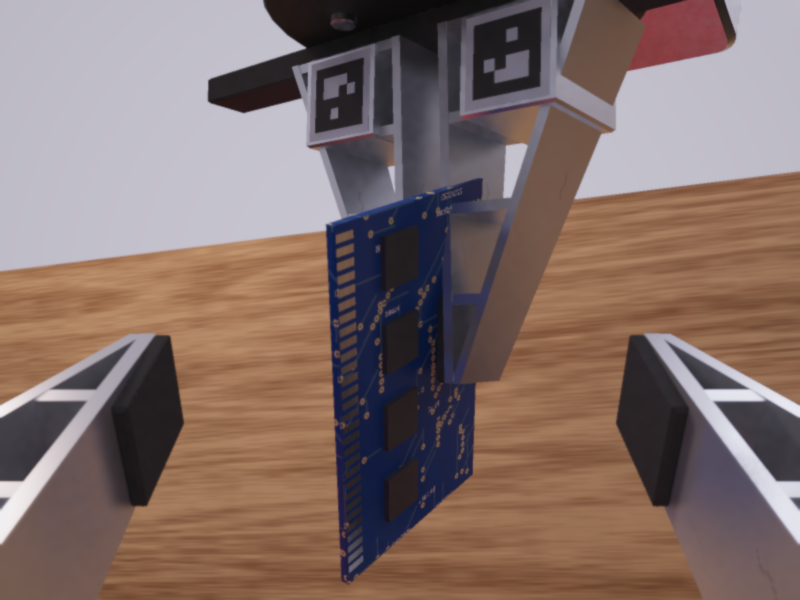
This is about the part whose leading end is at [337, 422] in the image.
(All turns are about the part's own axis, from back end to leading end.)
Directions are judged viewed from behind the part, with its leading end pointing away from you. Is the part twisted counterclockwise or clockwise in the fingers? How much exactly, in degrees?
Counterclockwise, 13°
